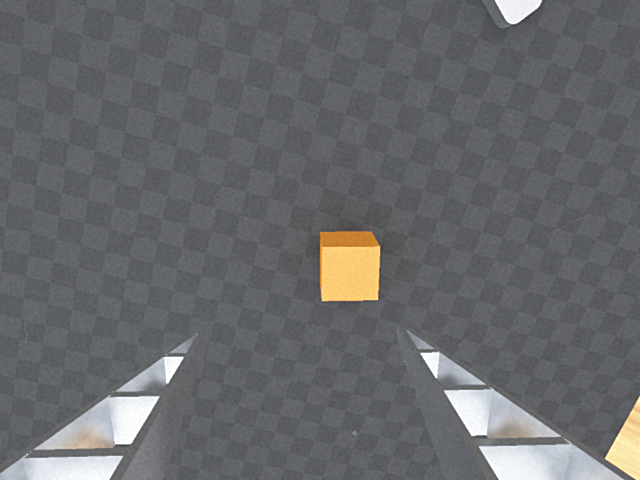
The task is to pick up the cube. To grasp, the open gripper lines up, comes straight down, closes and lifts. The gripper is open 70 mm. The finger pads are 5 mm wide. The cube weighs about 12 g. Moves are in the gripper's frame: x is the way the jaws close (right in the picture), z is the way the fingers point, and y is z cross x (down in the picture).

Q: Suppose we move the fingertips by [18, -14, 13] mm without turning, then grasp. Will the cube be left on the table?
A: Yes

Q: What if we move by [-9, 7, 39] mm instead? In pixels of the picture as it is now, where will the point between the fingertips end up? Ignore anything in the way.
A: [282, 306]

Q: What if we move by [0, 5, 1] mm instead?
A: [303, 342]
